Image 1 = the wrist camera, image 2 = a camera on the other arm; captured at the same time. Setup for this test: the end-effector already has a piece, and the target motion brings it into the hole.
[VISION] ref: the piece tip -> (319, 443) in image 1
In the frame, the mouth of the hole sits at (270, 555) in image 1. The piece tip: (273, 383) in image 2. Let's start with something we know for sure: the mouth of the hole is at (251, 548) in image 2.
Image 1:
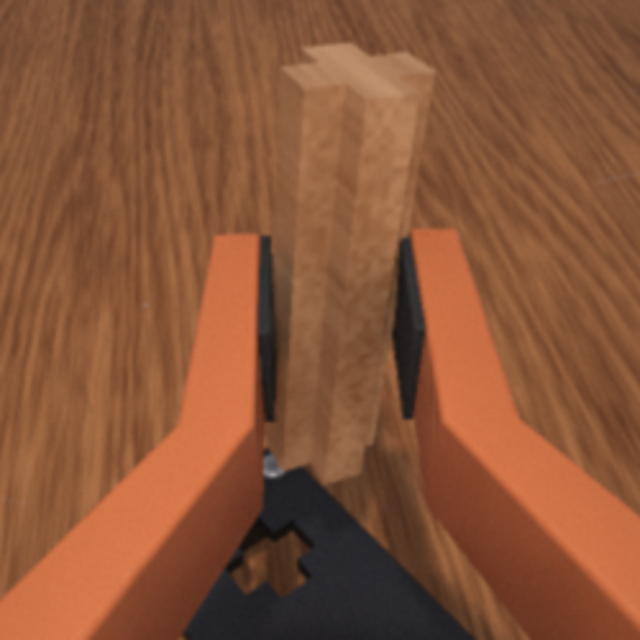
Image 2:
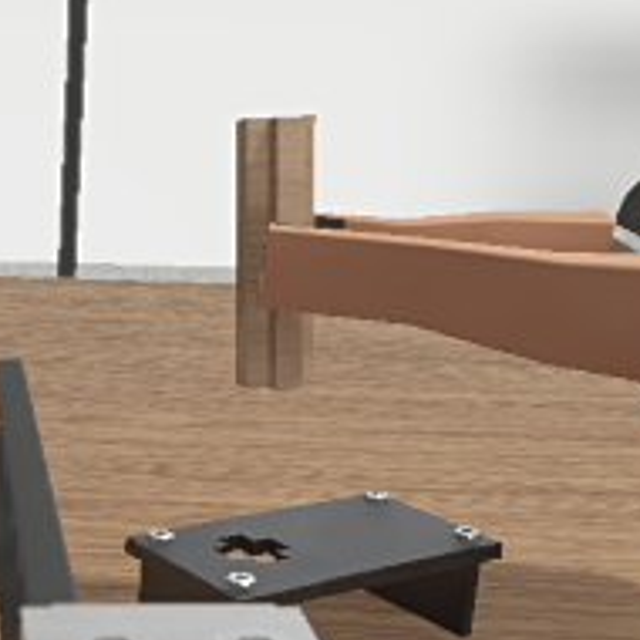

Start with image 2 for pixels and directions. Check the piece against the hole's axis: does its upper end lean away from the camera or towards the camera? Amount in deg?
away, 2°
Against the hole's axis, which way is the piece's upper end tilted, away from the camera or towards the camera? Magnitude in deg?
away, 2°
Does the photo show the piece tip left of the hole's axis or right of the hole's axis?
right
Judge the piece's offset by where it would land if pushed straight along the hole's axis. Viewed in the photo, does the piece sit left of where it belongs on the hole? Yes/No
No
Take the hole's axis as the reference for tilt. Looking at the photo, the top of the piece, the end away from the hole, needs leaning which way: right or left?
right
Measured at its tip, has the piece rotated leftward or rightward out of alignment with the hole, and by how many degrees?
Rightward, 5°
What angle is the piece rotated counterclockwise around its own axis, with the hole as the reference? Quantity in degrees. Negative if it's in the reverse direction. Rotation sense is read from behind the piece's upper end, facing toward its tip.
-15
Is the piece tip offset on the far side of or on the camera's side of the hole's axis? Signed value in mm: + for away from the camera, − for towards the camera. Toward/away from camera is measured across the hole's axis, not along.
8
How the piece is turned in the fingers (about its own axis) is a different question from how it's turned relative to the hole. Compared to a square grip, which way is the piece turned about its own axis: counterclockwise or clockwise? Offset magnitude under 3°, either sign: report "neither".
counterclockwise
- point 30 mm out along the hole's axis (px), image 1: (266, 456)
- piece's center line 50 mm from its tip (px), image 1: (351, 132)
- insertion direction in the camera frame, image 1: [0.01, 0.71, 0.71]
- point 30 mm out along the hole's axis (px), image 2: (263, 418)
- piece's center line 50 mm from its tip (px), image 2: (275, 150)
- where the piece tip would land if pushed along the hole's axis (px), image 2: (259, 536)
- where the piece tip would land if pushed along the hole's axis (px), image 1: (314, 565)
